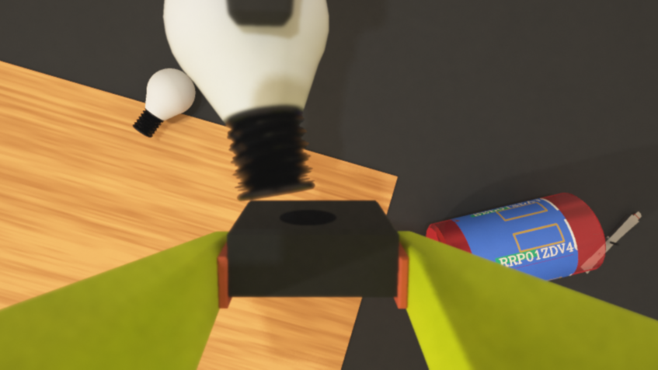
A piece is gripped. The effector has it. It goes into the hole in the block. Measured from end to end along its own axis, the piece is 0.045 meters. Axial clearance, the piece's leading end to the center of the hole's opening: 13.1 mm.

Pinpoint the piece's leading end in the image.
(276, 194)

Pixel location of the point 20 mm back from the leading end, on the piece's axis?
(258, 82)

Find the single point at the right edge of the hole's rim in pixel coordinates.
(336, 216)

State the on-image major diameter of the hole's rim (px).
57

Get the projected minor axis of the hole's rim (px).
16

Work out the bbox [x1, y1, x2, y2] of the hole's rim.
[279, 209, 336, 225]

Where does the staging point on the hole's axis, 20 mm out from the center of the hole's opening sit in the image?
(307, 138)

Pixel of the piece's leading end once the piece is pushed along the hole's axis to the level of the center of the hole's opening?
(277, 267)

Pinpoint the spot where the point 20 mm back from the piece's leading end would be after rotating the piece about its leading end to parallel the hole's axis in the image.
(275, 76)

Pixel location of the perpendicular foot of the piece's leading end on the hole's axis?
(307, 166)

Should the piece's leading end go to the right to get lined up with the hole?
Yes

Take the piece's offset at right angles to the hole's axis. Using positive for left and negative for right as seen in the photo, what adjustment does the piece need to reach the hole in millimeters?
-6.3 mm

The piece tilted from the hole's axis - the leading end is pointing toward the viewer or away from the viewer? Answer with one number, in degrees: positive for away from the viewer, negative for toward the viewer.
-14

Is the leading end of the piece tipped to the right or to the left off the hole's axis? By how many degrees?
9 degrees right

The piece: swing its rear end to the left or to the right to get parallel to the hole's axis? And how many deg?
9 degrees right

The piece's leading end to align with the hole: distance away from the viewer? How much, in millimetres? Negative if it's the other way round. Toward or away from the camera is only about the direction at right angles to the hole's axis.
+32.4

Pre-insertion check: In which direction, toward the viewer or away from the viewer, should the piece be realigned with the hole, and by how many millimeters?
Away from the viewer, 32.4 mm
